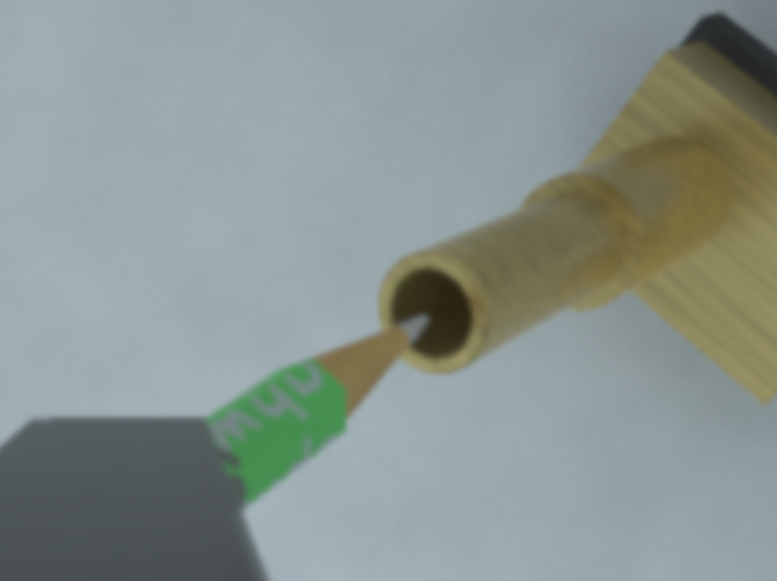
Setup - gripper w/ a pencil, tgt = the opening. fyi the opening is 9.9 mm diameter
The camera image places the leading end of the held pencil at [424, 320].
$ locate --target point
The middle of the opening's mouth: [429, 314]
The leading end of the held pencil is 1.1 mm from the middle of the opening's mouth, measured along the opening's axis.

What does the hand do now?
Tilt the pencil's back end 5.8° up in the image and 3.6° closer to the camera, pivoting on its leading end. Then push it straight in.

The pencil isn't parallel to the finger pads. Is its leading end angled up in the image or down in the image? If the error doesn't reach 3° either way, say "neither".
Up

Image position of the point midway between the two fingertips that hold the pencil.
[122, 523]

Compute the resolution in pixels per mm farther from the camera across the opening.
7.9

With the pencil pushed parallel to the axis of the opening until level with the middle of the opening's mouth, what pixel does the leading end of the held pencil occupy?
[429, 317]
